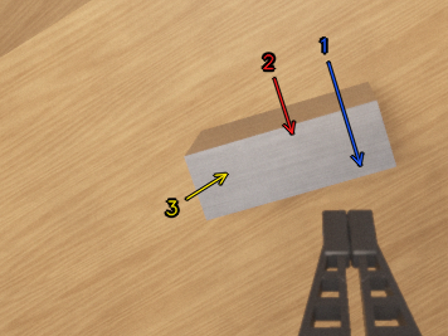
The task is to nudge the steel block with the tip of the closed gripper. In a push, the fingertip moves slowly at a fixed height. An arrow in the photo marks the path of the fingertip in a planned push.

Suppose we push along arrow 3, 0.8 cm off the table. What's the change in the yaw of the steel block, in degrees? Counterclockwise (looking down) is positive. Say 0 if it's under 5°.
0
